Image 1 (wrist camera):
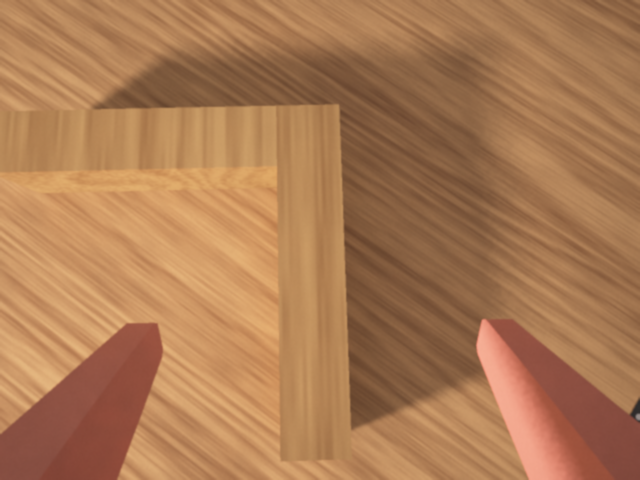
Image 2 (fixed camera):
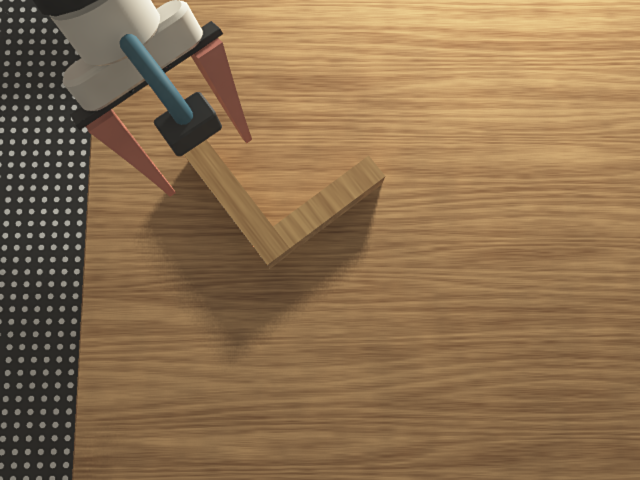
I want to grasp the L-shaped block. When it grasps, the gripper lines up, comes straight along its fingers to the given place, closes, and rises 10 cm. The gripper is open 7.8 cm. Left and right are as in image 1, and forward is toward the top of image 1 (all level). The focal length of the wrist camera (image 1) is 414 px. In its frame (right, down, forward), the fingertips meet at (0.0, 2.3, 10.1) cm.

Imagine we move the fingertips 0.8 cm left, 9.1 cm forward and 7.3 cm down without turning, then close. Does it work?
No

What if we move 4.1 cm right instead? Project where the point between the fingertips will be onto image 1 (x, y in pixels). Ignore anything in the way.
(487, 334)

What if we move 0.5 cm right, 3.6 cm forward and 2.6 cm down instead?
(334, 214)

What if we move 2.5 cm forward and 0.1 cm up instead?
(320, 232)
